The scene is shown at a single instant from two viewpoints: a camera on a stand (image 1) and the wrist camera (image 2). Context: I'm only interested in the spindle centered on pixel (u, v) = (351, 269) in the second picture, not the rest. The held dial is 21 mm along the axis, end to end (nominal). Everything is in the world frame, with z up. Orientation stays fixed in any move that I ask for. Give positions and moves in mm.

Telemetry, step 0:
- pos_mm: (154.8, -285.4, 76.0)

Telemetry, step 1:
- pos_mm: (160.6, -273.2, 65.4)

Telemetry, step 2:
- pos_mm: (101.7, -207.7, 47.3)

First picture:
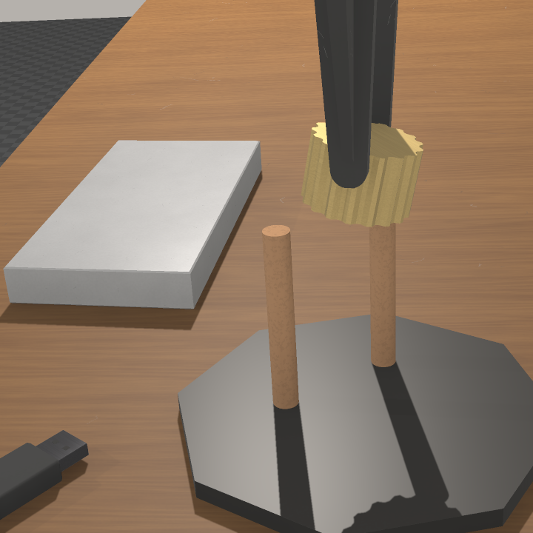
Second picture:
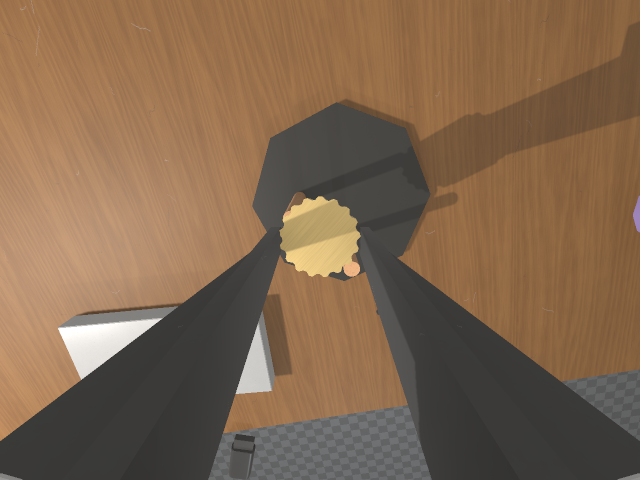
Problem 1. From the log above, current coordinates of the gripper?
(101.7, -207.7, 47.3)
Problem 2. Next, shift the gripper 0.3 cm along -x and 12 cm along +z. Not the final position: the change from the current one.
(-3.0, 0.0, 120.0)
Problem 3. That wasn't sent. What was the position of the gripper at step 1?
(160.6, -273.2, 65.4)
